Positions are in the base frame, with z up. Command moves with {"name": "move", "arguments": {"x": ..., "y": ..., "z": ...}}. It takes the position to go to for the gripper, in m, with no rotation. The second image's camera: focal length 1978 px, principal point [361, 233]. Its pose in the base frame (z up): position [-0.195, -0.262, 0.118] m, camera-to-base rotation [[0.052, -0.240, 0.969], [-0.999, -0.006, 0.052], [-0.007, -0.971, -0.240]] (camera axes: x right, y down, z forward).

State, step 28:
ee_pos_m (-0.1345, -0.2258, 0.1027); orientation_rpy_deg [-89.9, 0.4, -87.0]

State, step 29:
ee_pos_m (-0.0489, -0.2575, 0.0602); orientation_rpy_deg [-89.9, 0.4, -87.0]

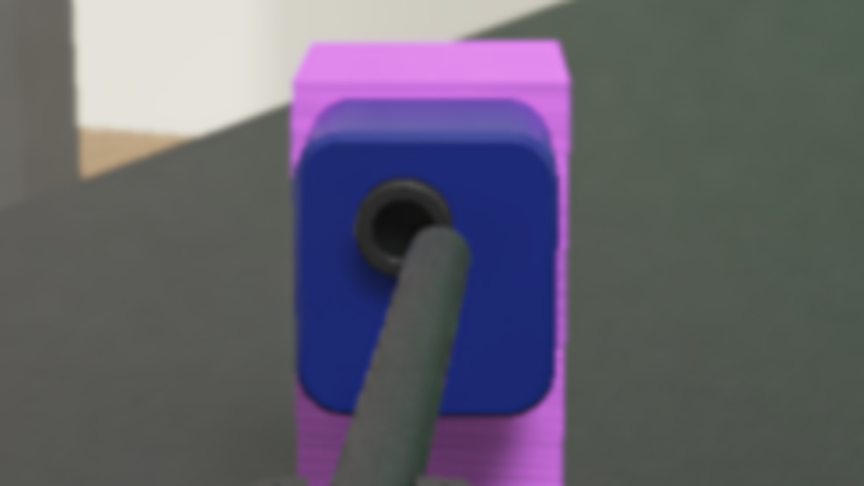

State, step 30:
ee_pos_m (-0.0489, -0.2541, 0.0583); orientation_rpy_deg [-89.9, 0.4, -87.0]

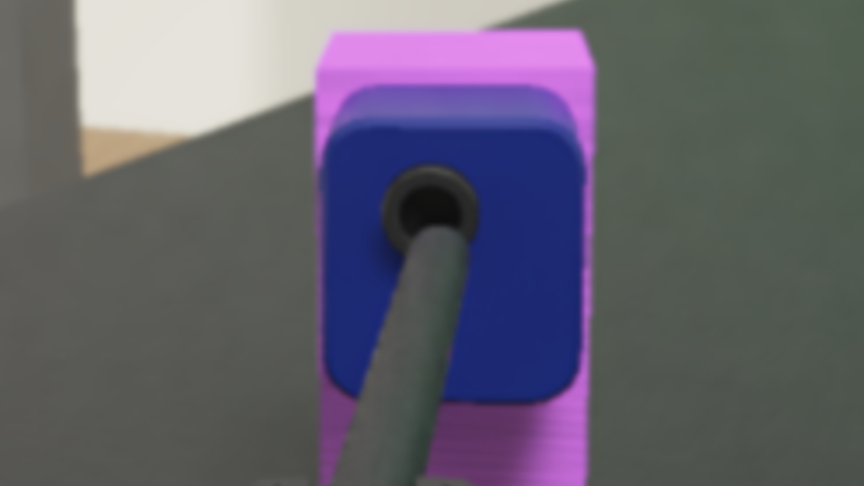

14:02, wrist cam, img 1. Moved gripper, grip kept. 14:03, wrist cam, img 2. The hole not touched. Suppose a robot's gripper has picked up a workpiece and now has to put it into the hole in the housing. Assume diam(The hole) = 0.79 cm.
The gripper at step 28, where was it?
(-0.1345, -0.2258, 0.1027)
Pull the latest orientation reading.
[-89.9, 0.4, -87.0]
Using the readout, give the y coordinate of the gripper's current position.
-0.2541
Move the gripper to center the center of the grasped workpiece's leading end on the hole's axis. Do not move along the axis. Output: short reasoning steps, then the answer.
Now at (-0.0489, -0.2541, 0.0583)
Move by (0.0000, 0.0014, 0.0001)
x: -0.0489 + 0.0000 = -0.0489
y: -0.2541 + 0.0014 = -0.2527
z: 0.0583 + 0.0001 = 0.0584
Answer: {"name": "move", "arguments": {"x": -0.0489, "y": -0.2527, "z": 0.0584}}
